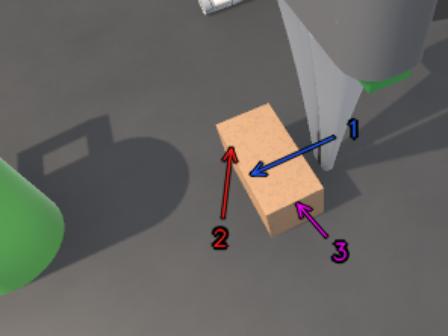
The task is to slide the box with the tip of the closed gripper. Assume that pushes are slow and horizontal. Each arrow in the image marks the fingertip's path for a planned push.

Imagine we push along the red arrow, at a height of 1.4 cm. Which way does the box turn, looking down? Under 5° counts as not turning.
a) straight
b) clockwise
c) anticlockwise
b
